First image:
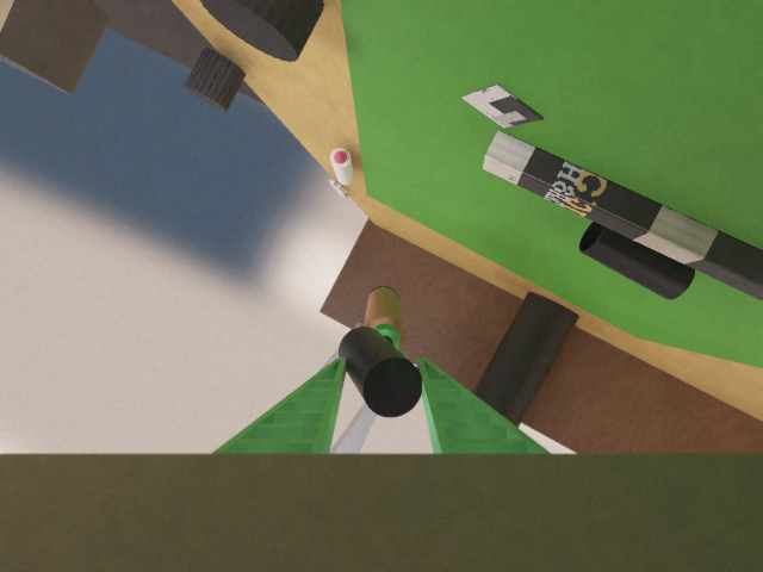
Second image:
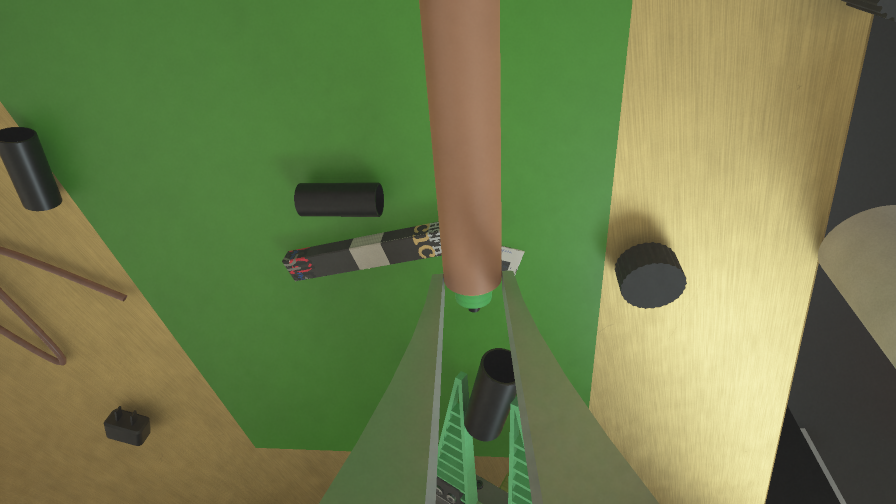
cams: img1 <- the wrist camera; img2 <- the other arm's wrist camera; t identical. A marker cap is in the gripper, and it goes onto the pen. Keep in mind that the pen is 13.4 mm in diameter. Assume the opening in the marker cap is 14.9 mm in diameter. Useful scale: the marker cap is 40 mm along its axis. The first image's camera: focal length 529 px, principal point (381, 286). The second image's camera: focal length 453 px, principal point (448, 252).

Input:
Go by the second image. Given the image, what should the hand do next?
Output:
Swing the marker cap's tail end 12° right and 7° to the near side, pivoting on its leading end. Shift the marker cap 9.7 mm left and 1.0 mm to the near side. Then slide it straight on.
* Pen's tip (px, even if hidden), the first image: (384, 346)
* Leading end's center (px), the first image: (362, 350)
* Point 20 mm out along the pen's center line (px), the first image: (384, 360)
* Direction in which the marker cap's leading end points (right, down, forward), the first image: [-0.24, -0.13, 0.96]
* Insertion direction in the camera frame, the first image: [0.00, -0.14, 0.99]
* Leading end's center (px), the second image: (503, 365)
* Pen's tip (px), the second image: (474, 308)
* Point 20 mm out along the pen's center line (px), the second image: (476, 351)
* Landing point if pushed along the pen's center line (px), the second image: (502, 306)
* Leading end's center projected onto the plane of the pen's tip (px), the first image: (365, 332)

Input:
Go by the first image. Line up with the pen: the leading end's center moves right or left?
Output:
Right

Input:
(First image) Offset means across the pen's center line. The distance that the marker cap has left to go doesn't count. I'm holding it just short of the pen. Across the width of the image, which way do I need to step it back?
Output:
To the right.
